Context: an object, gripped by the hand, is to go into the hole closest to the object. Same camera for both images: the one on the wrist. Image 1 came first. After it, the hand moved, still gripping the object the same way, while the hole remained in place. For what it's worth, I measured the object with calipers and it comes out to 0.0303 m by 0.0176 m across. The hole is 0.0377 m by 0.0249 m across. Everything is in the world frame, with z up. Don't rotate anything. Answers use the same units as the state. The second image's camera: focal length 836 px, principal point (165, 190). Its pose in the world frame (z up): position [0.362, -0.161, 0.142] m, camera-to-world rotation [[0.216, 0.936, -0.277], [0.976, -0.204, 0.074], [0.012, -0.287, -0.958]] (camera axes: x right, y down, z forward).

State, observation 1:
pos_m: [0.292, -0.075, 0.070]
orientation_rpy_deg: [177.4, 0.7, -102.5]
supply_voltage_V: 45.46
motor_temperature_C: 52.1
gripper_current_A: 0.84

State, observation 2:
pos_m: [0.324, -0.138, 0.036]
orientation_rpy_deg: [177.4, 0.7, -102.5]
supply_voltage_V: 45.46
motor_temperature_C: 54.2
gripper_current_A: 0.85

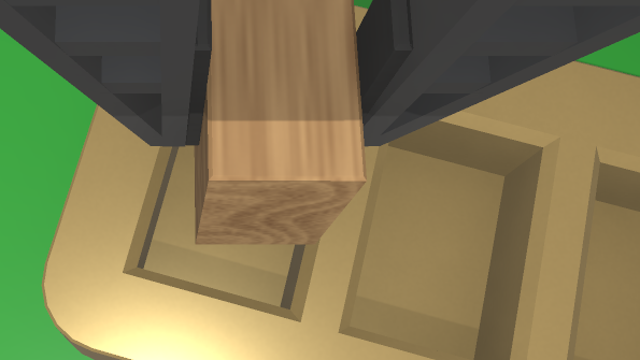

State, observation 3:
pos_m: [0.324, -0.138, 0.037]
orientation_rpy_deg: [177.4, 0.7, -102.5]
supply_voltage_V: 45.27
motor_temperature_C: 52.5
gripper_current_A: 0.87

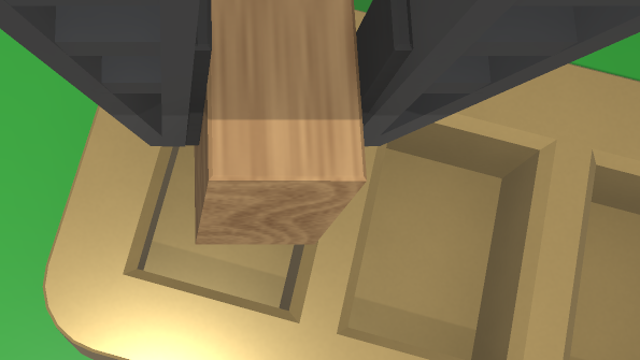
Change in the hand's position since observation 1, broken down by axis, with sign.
[0.032, -0.063, -0.033]
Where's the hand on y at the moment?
-0.138
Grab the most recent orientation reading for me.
[177.4, 0.7, -102.5]
